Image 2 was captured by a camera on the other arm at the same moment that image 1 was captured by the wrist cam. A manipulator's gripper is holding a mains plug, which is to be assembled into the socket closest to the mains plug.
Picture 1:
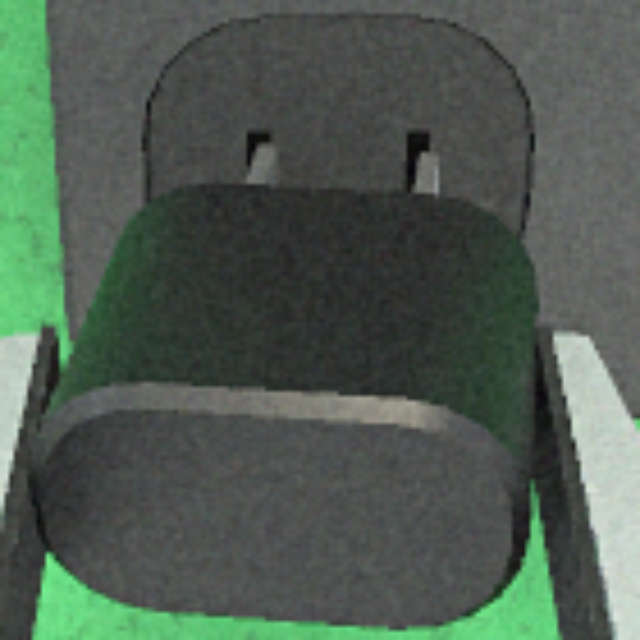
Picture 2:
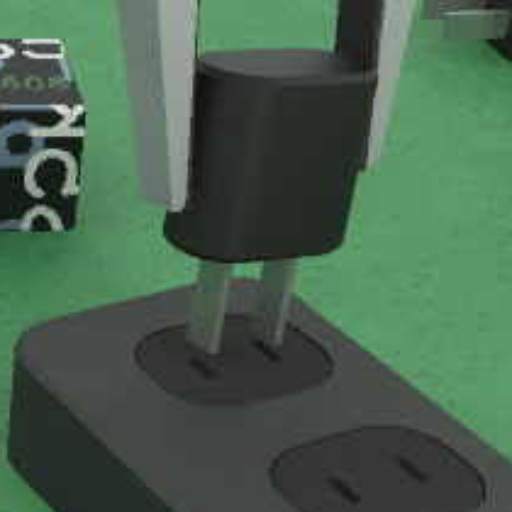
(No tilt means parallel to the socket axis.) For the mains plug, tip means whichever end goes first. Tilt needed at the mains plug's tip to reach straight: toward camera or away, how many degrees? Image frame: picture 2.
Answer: Away, 10°

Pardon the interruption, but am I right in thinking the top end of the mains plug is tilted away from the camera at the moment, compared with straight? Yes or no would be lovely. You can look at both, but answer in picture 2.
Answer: Yes
